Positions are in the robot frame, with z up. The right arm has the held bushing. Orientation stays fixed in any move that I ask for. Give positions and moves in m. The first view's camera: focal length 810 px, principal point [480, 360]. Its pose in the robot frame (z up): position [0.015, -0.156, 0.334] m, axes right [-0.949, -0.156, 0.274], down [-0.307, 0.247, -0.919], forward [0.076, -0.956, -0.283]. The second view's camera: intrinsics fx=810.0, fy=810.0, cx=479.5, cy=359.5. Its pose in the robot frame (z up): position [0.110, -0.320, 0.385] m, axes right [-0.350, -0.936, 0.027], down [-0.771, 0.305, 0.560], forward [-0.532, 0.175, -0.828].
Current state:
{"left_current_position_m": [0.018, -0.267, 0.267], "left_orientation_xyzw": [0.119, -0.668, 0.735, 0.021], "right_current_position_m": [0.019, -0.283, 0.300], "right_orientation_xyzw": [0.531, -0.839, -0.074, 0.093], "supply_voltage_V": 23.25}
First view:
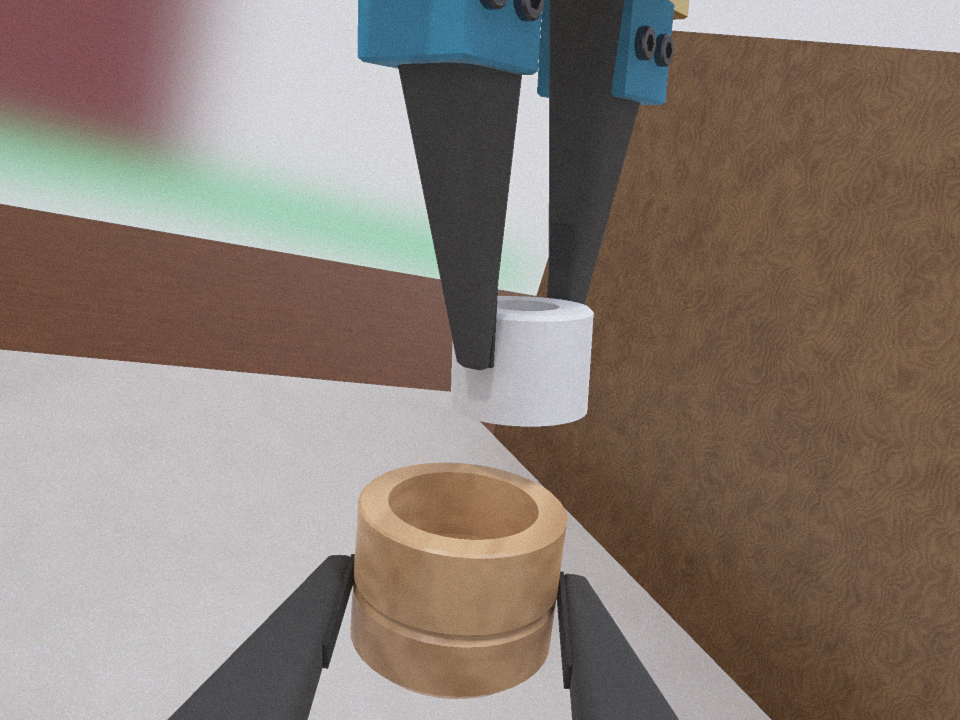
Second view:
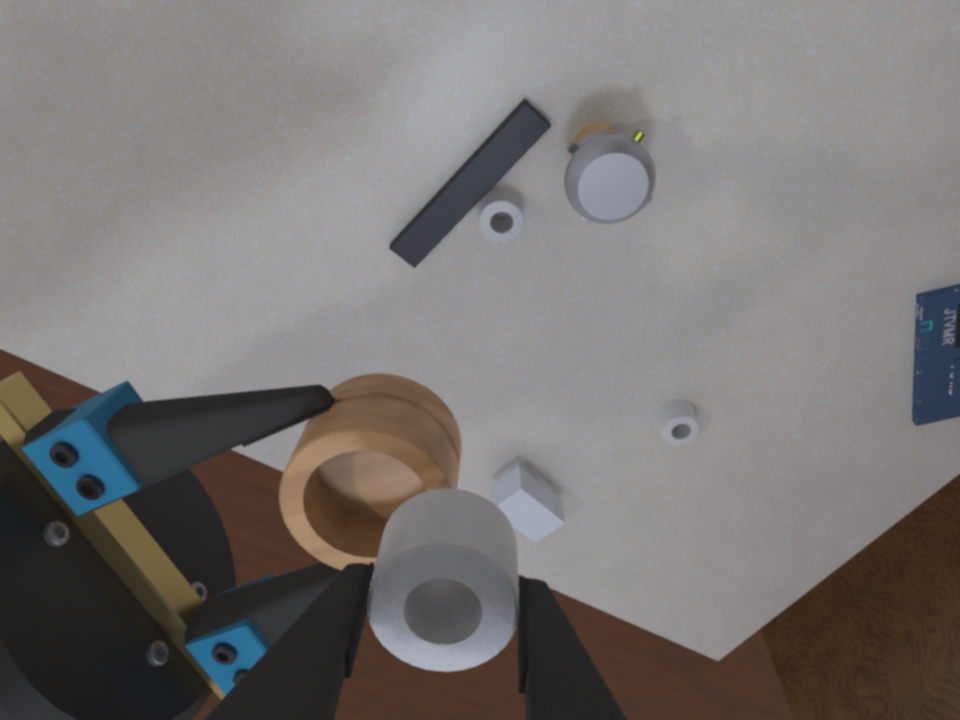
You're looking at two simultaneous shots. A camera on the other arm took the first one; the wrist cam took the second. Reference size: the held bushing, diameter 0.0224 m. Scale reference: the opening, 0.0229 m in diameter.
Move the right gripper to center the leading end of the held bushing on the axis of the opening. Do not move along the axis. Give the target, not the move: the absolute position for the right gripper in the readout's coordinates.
[0.024, -0.268, 0.299]
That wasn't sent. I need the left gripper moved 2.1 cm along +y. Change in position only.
[0.000, 0.021, 0.000]
